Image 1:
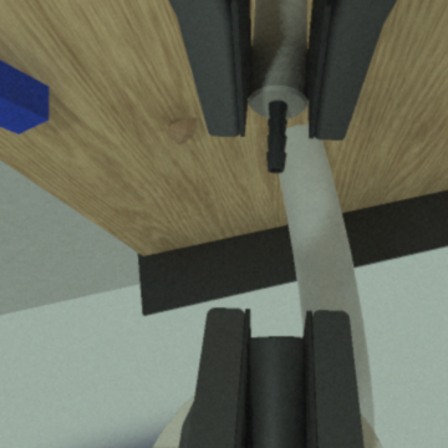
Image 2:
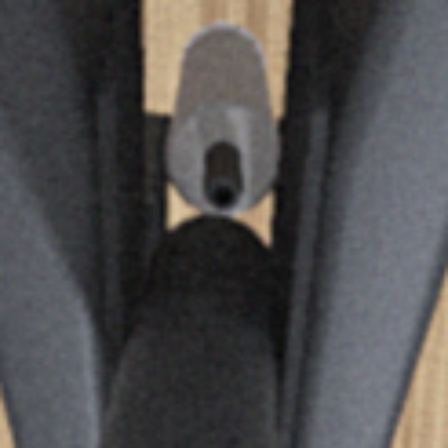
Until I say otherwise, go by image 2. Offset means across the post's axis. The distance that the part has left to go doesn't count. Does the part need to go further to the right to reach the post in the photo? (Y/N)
Y
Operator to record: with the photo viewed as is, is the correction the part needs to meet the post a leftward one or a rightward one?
Rightward
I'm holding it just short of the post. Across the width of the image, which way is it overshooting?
To the left.
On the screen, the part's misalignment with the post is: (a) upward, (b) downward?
(a) upward
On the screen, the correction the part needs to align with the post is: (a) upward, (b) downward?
(b) downward
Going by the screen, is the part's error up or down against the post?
The error is up on the screen.
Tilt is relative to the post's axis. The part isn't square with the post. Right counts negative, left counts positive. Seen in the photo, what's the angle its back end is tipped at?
2°
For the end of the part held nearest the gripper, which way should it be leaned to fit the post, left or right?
right
